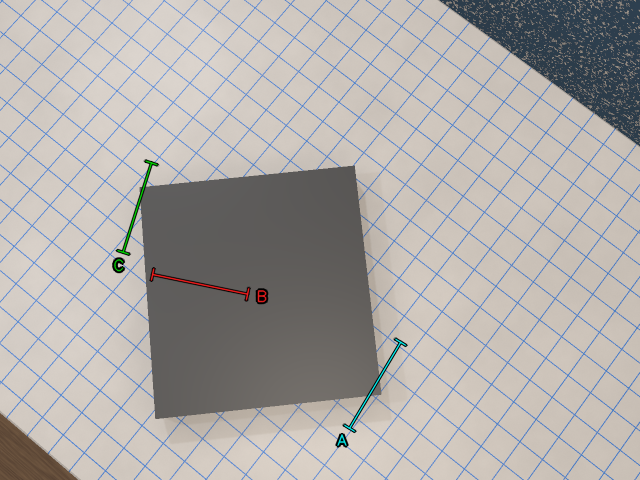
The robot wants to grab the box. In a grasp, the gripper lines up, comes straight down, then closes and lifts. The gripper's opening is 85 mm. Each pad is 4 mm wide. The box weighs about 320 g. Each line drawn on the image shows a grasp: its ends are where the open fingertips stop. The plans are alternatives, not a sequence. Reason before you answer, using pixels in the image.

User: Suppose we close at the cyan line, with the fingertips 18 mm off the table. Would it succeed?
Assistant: Open fingertips: [349, 428] and [400, 342]
Way in: clear.
The fingers overlap it by 16 mm from their tips.
They meet a corner or a slope.
That's too steep for friction to hold.
Answer: No.

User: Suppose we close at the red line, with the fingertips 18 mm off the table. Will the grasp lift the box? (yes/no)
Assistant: Open fingertips: [152, 274] and [247, 294]
Way in: a finger hits the box at [148, 274].
Answer: no
